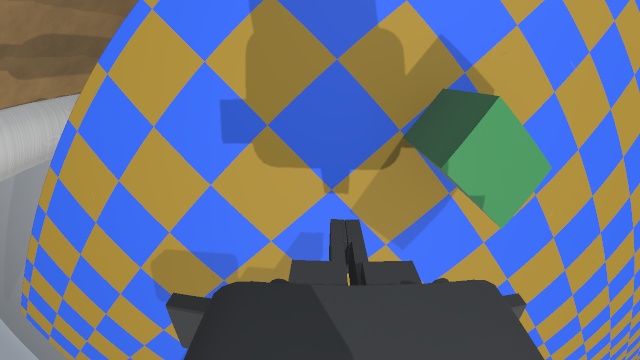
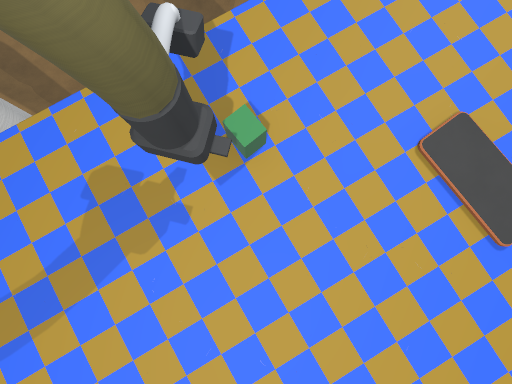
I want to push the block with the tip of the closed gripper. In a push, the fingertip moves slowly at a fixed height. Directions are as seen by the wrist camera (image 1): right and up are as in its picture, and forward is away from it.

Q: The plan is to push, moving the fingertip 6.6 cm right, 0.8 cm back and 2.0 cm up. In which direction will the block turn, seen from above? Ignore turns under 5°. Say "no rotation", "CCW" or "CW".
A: CCW
